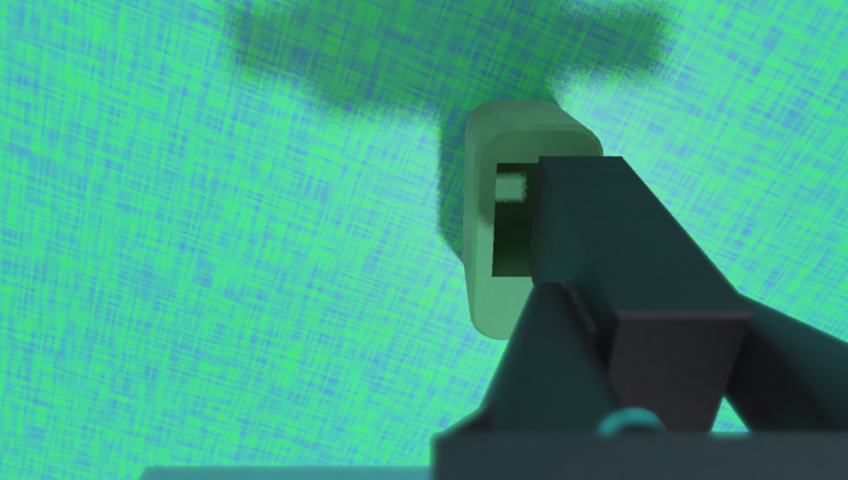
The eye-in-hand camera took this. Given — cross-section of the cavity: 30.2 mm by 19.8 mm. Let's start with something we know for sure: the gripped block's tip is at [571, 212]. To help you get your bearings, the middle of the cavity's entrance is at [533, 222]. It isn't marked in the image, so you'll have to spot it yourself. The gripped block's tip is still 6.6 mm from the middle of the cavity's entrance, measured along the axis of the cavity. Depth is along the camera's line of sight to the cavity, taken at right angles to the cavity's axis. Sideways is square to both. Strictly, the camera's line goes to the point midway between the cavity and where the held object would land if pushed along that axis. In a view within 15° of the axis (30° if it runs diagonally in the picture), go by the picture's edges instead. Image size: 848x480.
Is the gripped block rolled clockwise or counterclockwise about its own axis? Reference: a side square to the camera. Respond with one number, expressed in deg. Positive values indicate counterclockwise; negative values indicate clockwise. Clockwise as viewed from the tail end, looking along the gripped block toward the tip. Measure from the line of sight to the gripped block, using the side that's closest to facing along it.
-30
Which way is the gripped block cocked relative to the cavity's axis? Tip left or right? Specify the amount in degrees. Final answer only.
4° right
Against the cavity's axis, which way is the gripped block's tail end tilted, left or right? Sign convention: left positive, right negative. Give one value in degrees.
4
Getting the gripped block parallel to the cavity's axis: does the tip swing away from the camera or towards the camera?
Away
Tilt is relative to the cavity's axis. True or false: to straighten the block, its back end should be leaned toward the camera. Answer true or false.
true
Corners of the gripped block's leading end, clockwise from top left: [541, 157], [616, 157], [598, 262], [530, 262]
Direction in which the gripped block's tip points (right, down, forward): [0.00, -0.48, 0.87]
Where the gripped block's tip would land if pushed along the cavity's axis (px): [565, 203]
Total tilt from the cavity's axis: 6°
